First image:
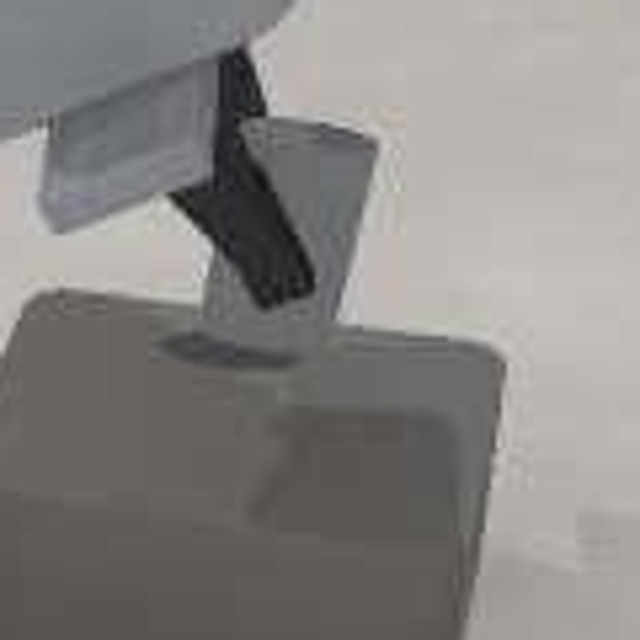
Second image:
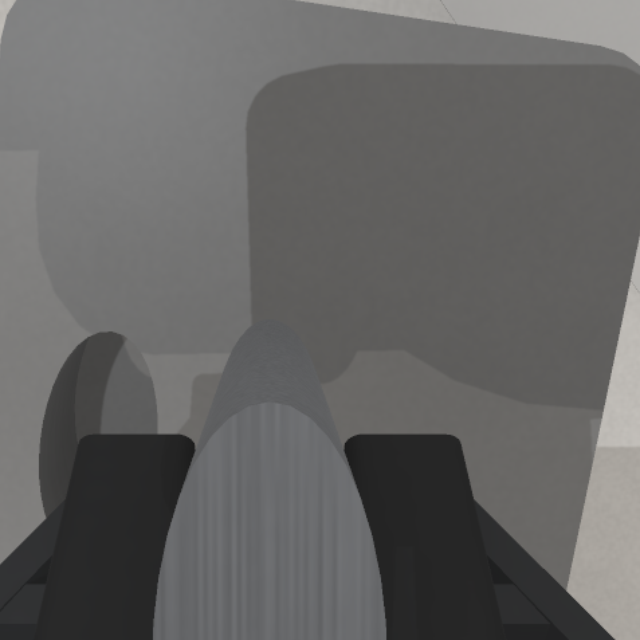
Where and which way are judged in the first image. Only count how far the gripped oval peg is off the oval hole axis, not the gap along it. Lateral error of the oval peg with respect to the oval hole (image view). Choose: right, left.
Right
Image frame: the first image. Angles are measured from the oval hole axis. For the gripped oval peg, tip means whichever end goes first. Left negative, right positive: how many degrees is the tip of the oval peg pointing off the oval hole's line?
-6.7°
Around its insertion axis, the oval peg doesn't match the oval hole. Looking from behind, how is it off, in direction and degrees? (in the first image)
Counter-clockwise by 8.0°
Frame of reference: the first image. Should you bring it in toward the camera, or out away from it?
Out away from it
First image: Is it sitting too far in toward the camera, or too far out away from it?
Too far in toward the camera
